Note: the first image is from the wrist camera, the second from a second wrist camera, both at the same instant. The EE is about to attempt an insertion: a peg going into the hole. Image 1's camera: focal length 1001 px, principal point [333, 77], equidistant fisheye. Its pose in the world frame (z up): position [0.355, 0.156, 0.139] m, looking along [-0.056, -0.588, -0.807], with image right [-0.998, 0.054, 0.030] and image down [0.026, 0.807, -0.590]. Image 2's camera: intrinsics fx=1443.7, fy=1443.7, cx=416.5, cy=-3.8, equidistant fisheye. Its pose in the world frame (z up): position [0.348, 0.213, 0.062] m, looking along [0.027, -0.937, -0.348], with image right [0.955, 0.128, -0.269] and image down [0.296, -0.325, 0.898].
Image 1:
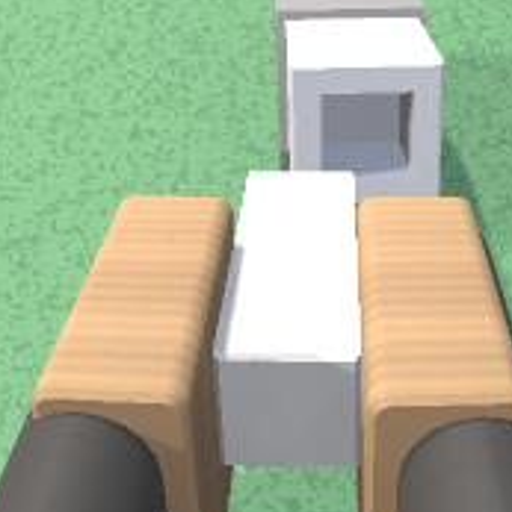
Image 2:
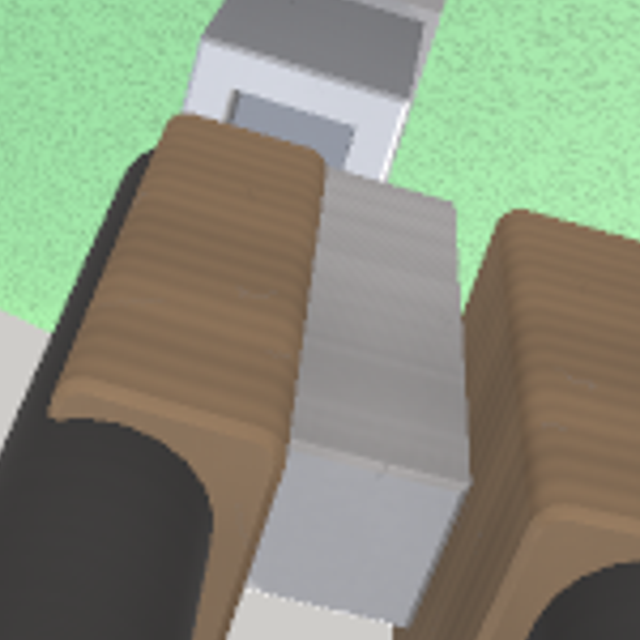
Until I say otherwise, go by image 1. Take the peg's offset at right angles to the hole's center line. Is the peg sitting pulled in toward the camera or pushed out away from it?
Pushed out away from the camera, 1.8 mm.
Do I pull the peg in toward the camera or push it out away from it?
Pull it in toward the camera, 1.8 mm.
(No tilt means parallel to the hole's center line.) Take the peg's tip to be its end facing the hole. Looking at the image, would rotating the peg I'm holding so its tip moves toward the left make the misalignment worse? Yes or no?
No
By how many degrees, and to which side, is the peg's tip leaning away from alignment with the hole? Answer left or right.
3.6 degrees, right
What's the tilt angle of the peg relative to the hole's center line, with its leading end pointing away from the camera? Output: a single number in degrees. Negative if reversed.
0.6
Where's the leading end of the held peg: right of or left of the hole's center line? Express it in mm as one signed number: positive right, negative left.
-9.1
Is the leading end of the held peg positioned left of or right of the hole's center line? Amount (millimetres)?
left, 9.1 mm
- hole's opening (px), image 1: [367, 136]
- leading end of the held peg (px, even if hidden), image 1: [301, 216]
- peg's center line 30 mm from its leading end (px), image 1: [291, 368]
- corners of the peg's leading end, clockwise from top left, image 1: [253, 173], [348, 173], [348, 257], [256, 257]
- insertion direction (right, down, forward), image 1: [-0.06, -0.29, 0.95]
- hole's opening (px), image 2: [276, 165]
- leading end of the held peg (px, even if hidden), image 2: [364, 242]
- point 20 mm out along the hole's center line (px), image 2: [236, 266]
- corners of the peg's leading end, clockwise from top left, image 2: [318, 166], [447, 203], [407, 314], [282, 279]
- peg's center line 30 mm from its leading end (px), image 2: [347, 471]
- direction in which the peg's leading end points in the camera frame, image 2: [0.00, -0.29, 0.96]
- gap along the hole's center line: 15.9 mm
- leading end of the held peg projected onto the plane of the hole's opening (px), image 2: [381, 163]
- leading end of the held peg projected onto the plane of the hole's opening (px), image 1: [297, 162]
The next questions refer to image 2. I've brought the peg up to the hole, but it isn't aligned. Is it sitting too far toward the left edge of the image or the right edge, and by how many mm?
The right edge, 8.7 mm
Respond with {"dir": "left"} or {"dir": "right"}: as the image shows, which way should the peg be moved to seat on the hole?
{"dir": "left"}
